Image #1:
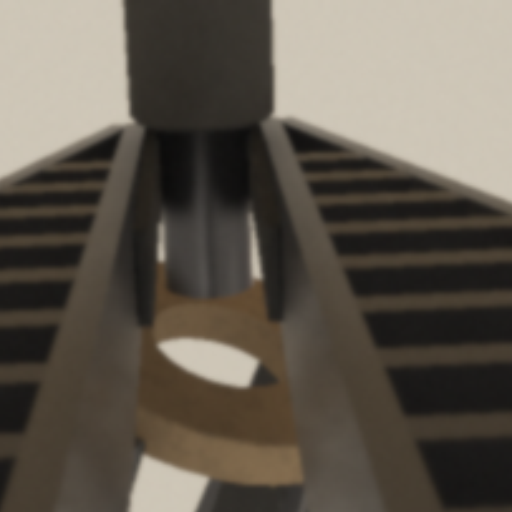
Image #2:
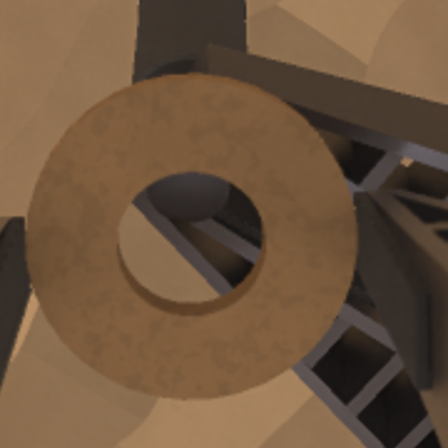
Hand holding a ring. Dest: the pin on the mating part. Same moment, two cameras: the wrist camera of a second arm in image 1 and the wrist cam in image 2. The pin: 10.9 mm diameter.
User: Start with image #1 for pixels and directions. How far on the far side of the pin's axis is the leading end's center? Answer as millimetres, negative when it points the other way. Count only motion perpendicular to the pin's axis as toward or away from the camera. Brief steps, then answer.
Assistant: Image #1: leading end at [224, 343], pin at [209, 283]
Image #2: leading end at [190, 233], pin at [188, 188]
Let g be the gap along the axis, d the offset away from image #1's camera, and s the offset to the right in image #1
s ≈ 1.6 mm
In image #1 it looks 7.5 mm out along the axis: 0.94 g - 0.33 d = 7.5
In image #2 it looks 0.5 mm across the axis (right is positive): -0.85 d - 0.52 s = 0.5
Solving: g = 7.4 mm, d = -1.6 mm
Final answer: -1.6
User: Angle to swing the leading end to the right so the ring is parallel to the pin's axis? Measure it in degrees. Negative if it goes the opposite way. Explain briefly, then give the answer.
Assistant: Leading end at [224, 343]
10 mm back along its center line: [204, 409]
If it were straight, that would be at [227, 417]
The difference has a component of 22.7 px to the left
At about 7.91 px/mm, that's 22.7 / 7.91 = 2.9 mm
Its tail end leans asin(2.9 / 10) = 17° that way, so its leading end points to the right
Final answer: -17
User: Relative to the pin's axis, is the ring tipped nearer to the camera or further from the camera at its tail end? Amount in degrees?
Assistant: 9° further
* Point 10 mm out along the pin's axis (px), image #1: [212, 358]
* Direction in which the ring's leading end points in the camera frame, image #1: [0.26, -0.89, -0.38]
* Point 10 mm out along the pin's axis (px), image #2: [187, 230]
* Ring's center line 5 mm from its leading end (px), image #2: [191, 244]
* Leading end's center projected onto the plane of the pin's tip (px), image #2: [191, 202]
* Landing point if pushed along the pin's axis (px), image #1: [222, 287]
